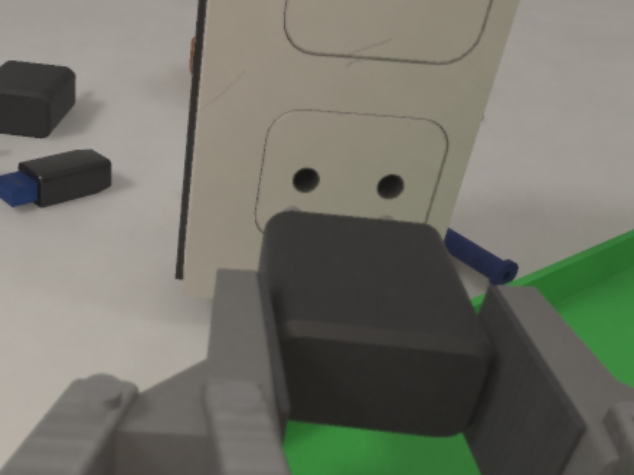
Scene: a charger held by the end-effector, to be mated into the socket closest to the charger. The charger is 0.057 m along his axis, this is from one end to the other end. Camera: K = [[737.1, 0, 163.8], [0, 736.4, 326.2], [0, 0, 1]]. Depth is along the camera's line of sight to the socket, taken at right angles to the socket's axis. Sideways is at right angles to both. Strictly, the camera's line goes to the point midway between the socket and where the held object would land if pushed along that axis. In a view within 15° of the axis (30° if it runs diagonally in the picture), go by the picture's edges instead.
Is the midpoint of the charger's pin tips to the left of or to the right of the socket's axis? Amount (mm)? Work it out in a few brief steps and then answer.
Leading end at (337, 219), socket at (348, 183)
Gap along the axis ≈ 16.6 mm
Pushed straight in, it lands at (327, 185)
Its miss has a component of 20.7 px left
Scale that way ≈ 4.63 px/mm
Offset = 20.7 / 4.63 = 4.5 mm
Answer: left, 4.5 mm
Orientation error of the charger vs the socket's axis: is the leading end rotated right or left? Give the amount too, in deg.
right, 3°
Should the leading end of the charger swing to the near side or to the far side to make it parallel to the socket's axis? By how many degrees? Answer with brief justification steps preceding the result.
If it were straight, the charger would be seen about 28° from end-on
It's seen about 26° from end-on
Its back end leans 28 - 26 = 2° to the near side, so its leading end points to the far side
Answer: near side, 2°
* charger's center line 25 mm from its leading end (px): (350, 279)
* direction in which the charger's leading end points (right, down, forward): [0.11, -0.55, 0.83]
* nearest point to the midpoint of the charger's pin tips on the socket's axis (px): (361, 216)
